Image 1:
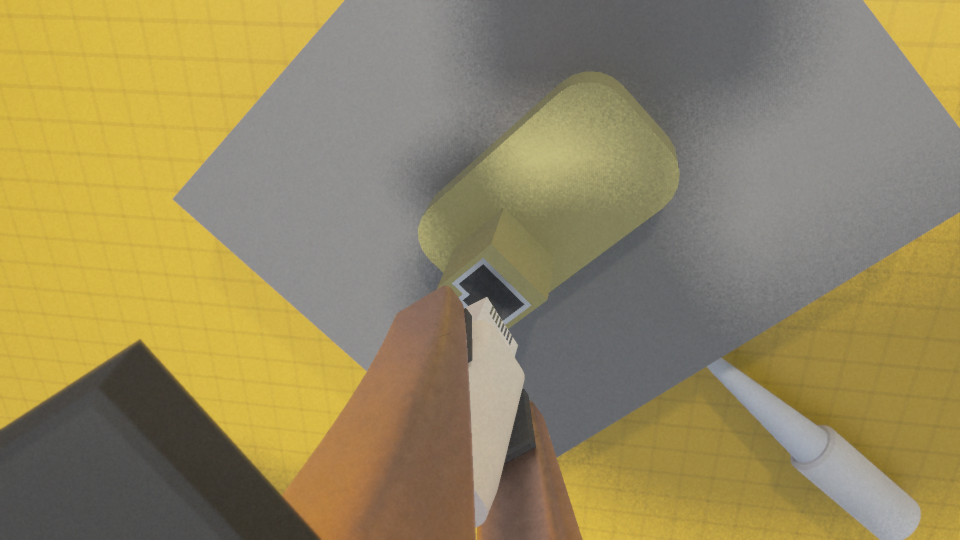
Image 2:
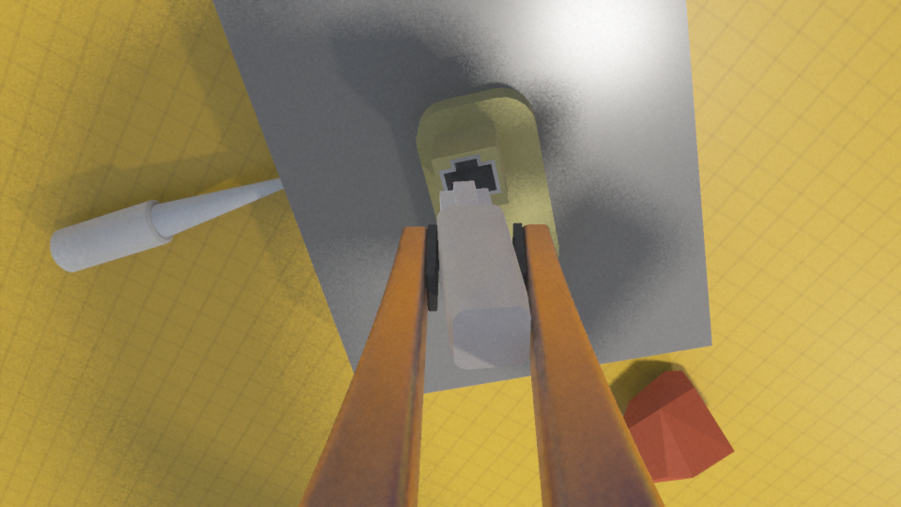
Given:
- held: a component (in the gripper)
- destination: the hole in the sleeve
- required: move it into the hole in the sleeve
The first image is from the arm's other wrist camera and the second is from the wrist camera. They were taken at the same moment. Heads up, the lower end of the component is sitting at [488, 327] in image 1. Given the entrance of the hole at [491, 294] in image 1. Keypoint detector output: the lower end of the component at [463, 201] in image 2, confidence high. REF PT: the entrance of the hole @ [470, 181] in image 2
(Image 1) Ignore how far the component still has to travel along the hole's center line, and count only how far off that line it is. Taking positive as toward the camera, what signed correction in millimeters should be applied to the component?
+0.8 mm
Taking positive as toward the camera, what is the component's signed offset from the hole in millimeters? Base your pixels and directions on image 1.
-0.8 mm
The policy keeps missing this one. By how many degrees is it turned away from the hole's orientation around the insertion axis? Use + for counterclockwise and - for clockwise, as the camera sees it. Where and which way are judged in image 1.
-12°
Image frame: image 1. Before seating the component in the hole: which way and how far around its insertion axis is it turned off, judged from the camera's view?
clockwise 12°
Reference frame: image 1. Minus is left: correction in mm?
-1.3 mm
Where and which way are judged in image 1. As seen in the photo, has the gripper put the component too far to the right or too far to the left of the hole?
It has put it too far to the right.
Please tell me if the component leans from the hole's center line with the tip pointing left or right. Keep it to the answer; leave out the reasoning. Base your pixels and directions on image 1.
right
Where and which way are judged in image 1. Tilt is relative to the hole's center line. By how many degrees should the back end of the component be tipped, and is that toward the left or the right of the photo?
2°, toward the right.
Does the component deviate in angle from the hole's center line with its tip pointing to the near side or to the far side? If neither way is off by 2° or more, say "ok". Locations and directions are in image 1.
far side
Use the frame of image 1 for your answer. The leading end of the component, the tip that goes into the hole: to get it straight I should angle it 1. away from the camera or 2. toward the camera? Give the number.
2
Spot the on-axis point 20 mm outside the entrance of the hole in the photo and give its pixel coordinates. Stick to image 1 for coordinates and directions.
[474, 348]
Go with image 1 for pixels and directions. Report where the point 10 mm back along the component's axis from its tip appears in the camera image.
[479, 351]
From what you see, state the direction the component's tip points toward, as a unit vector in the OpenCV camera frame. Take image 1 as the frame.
[0.17, -0.36, 0.92]
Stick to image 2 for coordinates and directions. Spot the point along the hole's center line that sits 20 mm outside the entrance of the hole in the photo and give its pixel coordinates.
[470, 216]
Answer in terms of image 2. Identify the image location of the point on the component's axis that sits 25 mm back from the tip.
[475, 257]
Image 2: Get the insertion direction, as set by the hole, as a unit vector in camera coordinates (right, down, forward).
[0.03, -0.49, 0.87]
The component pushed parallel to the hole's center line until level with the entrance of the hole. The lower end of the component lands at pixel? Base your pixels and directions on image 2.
[464, 183]
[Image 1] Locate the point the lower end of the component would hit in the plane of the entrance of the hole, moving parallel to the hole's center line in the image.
[496, 299]
